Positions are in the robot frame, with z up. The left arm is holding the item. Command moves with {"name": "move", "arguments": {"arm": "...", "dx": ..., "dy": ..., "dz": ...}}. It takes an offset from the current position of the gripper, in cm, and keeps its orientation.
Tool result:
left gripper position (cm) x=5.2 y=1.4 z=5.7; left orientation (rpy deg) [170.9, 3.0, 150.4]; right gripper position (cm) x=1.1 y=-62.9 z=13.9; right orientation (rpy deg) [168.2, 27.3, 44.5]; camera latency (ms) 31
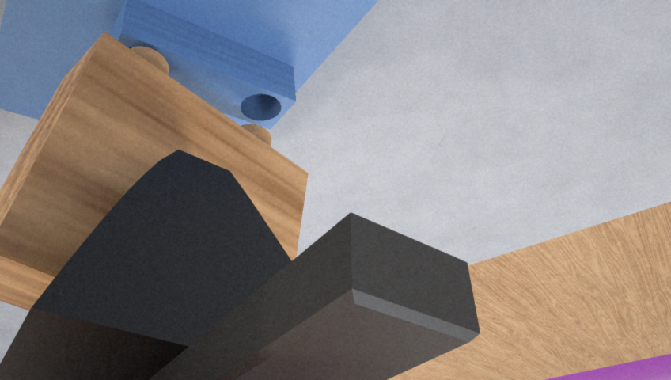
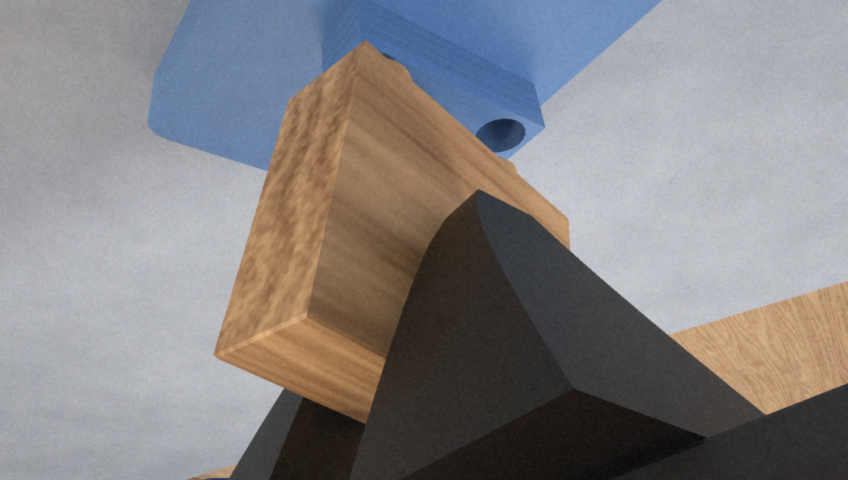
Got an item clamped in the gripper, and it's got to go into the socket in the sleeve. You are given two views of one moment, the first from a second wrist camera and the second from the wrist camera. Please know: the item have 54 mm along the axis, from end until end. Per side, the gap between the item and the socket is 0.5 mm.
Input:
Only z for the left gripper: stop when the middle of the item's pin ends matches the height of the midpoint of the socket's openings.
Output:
{"name": "move", "arguments": {"arm": "left", "dx": 0.0, "dy": 0.0, "dz": -0.4}}

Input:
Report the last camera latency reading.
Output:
31 ms
